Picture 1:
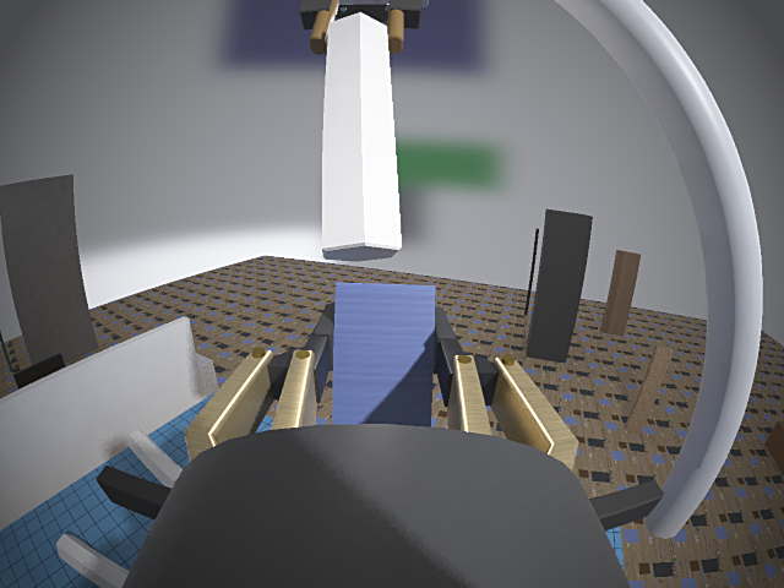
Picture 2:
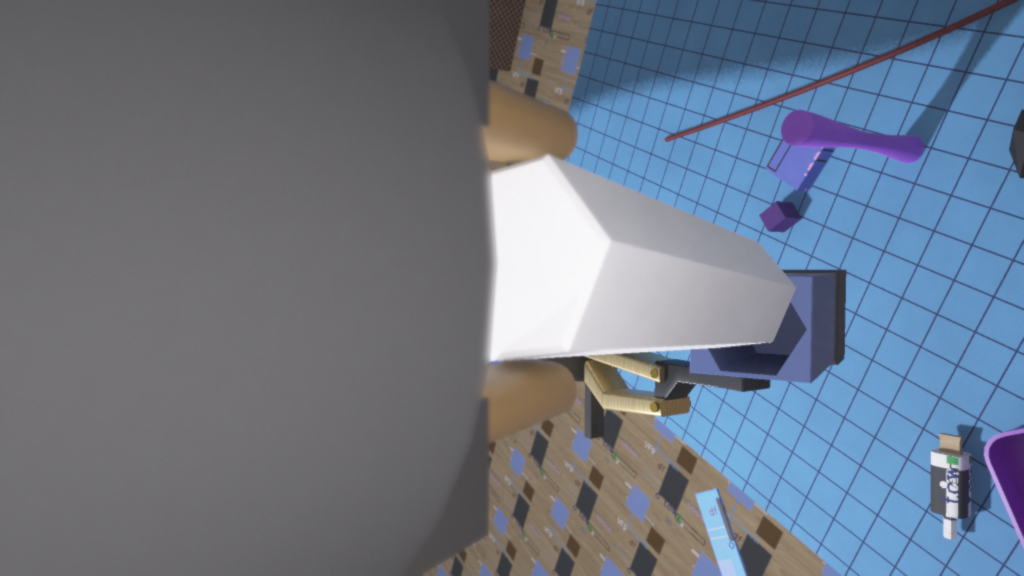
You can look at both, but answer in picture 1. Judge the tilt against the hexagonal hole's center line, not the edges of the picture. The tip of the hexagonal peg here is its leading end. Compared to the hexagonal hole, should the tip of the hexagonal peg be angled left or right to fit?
Left.
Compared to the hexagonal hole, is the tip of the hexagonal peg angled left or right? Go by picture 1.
Right.
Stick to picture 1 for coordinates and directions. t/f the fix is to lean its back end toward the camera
false
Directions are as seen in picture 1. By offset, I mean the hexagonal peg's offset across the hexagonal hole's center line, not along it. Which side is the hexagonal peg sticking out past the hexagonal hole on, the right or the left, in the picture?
left
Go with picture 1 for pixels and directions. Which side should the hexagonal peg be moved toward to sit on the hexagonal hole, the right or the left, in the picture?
right
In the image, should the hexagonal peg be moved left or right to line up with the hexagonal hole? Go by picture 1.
Right
